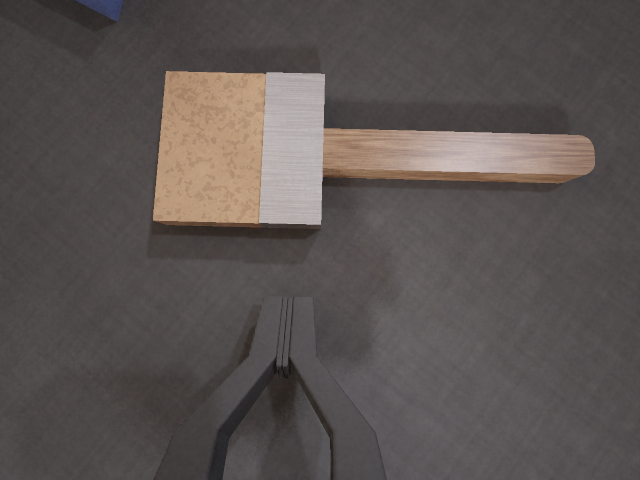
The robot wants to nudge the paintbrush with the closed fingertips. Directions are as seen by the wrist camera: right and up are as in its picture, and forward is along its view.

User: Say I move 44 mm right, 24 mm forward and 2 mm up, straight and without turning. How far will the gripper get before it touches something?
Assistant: About 3 mm
